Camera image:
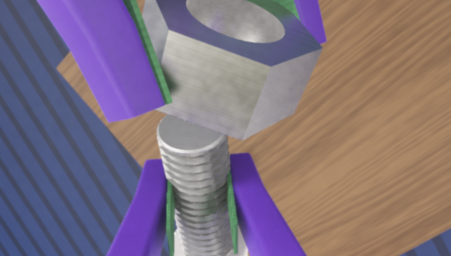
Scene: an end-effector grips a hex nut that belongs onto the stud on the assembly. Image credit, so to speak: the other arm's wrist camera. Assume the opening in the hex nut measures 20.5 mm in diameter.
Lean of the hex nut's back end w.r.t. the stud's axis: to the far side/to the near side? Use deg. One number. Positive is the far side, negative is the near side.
4

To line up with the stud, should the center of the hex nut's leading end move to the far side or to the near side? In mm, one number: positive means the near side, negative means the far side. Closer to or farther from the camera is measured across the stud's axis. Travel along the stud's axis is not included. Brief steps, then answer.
Leading end at [214, 86], stud at [191, 126]
Gap along the axis ≈ 24.5 mm
Pushed straight on, it lands at [221, 162]
Its miss has a component of 39.4 px to the near side
Scale that way ≈ 2.67 px/mm
Offset = 39.4 / 2.67 = 14.8 mm
Final answer: -14.8

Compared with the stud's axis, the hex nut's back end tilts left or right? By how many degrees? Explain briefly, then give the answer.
Leading end at [214, 86]
10 mm back along its center line: [226, 46]
If it were straight, that would be at [210, 47]
The difference has a component of 16.6 px right
At about 4.85 px/mm, that's 16.6 / 4.85 = 3.4 mm
Its back end leans asin(3.4 / 10) = 20° that way, so its leading end points left
Final answer: Right, 20°

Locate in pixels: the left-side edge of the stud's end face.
[158, 130]

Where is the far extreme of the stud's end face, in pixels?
[189, 105]

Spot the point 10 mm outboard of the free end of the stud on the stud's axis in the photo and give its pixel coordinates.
[187, 98]

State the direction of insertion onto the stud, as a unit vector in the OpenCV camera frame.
[0.03, 0.74, 0.67]

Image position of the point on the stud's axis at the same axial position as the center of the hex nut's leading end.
[180, 51]
